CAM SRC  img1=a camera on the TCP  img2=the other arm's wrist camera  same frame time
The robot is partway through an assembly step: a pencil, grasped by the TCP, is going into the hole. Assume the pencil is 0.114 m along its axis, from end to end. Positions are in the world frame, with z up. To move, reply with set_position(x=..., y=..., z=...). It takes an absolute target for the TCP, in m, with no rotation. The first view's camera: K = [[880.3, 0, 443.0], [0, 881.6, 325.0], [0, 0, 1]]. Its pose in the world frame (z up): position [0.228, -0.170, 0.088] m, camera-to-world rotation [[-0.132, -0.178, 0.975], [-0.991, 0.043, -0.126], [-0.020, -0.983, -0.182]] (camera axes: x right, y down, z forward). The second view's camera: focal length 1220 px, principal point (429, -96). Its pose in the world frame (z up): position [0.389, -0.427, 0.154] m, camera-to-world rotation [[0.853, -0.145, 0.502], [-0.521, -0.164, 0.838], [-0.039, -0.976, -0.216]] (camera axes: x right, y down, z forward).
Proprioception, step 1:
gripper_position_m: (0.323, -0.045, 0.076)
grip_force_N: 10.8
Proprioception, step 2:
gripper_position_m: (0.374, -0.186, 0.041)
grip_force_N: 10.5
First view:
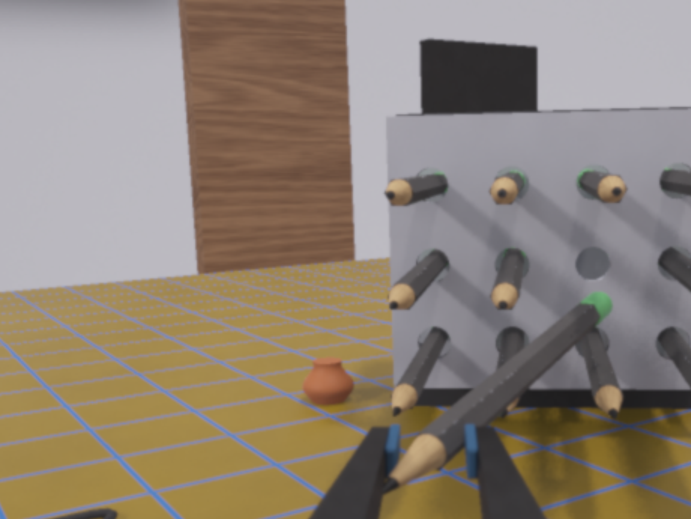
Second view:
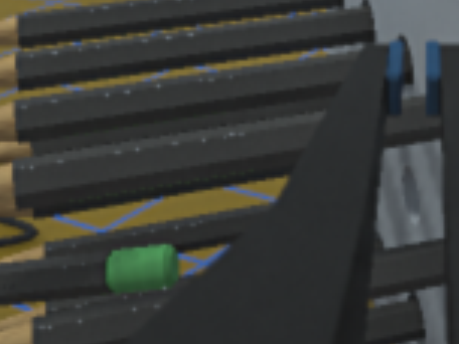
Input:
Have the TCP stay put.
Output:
set_position(x=0.374, y=-0.186, z=0.041)

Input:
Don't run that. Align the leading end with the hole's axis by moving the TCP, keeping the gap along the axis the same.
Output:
set_position(x=0.374, y=-0.187, z=0.047)
